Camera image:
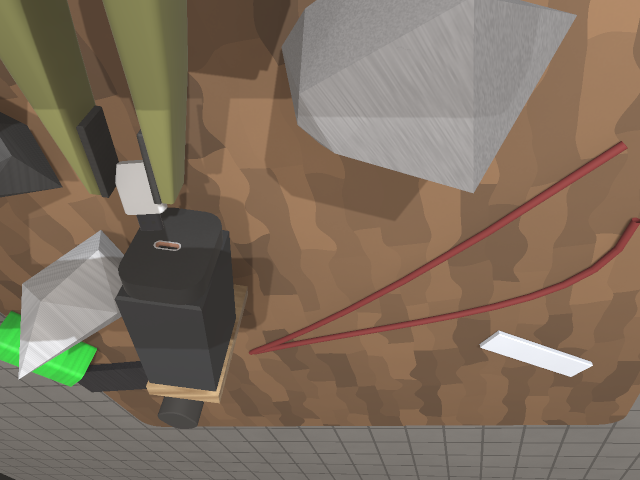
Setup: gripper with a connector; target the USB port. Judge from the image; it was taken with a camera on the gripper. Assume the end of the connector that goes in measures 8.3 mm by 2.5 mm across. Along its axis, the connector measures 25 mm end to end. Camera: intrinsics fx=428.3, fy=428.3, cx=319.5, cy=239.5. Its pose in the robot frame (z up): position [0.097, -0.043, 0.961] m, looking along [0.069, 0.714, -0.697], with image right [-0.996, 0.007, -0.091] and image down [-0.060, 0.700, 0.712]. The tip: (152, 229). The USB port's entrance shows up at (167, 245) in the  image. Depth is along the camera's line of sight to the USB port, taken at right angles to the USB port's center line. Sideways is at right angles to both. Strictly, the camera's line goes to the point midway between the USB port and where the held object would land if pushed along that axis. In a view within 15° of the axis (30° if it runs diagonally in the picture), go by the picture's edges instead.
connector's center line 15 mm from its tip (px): (140, 189)
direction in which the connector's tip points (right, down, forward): [0.09, 0.88, 0.46]
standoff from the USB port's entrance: 7 mm
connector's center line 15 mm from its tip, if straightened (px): (144, 197)
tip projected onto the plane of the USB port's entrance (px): (156, 244)
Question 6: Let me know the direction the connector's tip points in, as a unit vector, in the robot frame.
[-0.11, 0.95, 0.29]
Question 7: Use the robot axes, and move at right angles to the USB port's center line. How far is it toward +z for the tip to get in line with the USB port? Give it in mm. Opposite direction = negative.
0
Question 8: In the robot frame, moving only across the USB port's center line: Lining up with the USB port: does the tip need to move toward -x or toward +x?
-x
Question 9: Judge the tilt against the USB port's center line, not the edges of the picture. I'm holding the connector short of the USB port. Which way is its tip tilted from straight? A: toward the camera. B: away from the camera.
A
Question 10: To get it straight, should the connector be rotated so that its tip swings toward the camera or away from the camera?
Away from the camera
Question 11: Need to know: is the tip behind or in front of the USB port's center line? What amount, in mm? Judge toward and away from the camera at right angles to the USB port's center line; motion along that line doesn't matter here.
2 mm behind
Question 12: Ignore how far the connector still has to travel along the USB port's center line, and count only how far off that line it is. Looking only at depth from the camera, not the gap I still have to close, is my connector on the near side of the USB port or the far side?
It's on the far side.
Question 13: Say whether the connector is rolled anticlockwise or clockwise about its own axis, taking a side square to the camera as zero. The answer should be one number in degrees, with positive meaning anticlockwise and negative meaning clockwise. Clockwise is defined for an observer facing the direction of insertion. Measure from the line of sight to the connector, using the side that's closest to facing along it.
-30.5
